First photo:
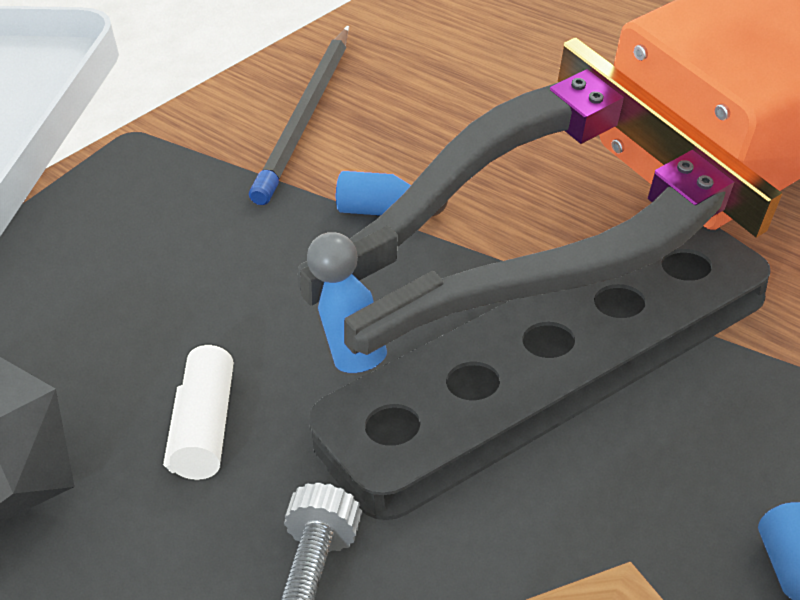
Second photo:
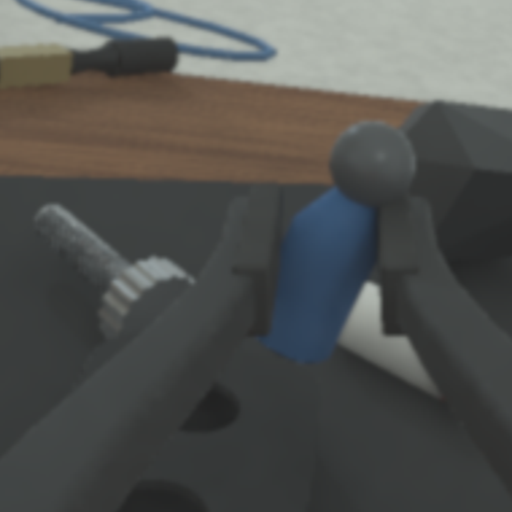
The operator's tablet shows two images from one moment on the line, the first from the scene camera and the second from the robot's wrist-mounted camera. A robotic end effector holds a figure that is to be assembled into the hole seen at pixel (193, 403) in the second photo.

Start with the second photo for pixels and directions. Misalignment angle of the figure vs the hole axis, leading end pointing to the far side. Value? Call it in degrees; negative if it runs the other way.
0
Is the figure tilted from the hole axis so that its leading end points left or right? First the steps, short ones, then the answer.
Leading end at (288, 335)
30 mm back along its center line: (365, 178)
If it were straight, that would be at (319, 165)
The difference has a component of 47.7 px right
At about 6.35 px/mm, that's 47.7 / 6.35 = 7.5 mm
Its top leans asin(7.5 / 30) = 14° that way, so its leading end points left
Final answer: Left
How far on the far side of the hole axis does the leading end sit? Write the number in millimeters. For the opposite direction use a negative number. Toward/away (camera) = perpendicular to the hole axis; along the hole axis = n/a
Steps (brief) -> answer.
The second photo: leading end at (288, 335), hole at (193, 403)
The first photo: leading end at (361, 358), hole at (392, 424)
Let g be the gap along the axis, d the offset away from the second photo's camera, and s the offset to the right in the second photo
s ≈ 13.6 mm
In the second photo it looks 12.2 mm out along the axis: 0.83 g + 0.55 d - 0.02 s = 12.2
In the first photo it looks -6.7 mm across the axis (right is positive): -0.85 d - 0.53 s = -6.7
Solving: g = 15.4 mm, d = -0.6 mm
Final answer: -0.6
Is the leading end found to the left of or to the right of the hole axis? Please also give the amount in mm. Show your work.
Leading end at (288, 335), hole at (193, 403)
Gap along the axis ≈ 15.5 mm
Pushed straight in, it lands at (273, 418)
Its miss has a component of 81.6 px right
Scale that way ≈ 6.01 px/mm
Offset = 81.6 / 6.01 = 13.6 mm
Final answer: Right, 13.6 mm
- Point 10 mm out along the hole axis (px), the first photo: (389, 399)
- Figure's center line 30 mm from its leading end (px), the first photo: (334, 266)
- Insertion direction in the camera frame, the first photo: [0.07, 0.74, 0.66]
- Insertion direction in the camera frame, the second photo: [-0.17, 0.96, 0.23]
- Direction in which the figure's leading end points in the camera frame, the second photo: [-0.41, 0.89, 0.21]
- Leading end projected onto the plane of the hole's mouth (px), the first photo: (366, 396)
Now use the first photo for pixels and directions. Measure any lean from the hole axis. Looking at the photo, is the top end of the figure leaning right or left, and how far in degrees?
Left, 8°
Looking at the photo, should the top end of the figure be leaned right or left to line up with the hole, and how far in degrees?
Right, 8°
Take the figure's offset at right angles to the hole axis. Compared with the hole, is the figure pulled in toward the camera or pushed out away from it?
Pushed out
